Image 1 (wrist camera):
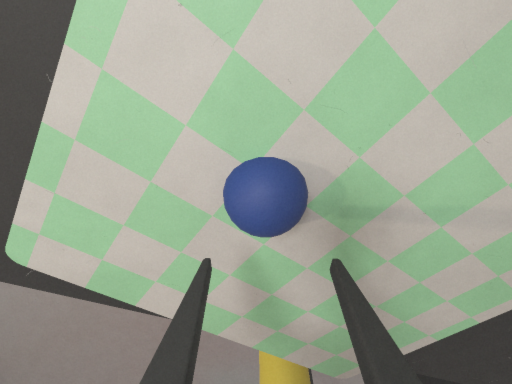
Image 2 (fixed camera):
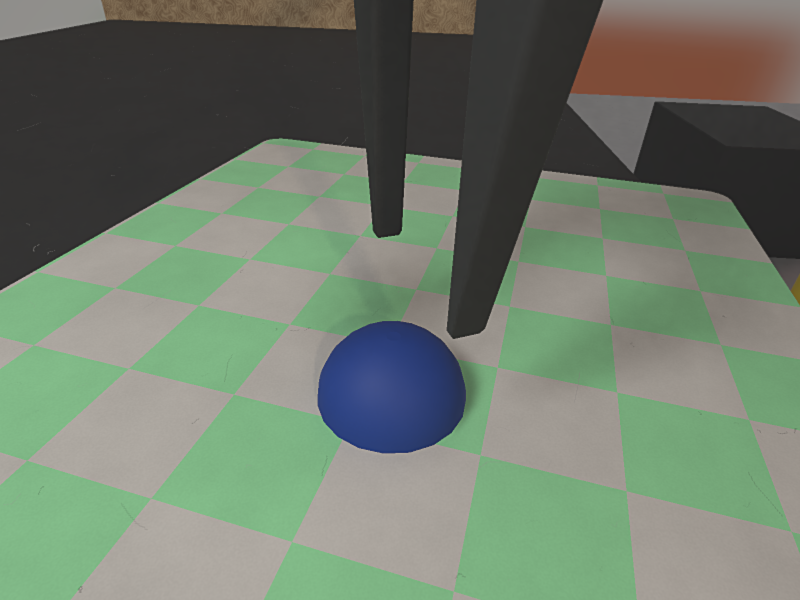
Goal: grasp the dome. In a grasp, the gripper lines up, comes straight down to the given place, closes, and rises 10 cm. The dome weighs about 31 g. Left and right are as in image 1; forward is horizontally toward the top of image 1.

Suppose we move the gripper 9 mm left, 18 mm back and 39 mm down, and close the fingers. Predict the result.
A finger catches its edge, and pushes it aside.

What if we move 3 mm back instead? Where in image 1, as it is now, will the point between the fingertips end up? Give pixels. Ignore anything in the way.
(271, 267)

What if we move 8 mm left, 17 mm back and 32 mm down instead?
(256, 243)

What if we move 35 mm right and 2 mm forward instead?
(336, 261)
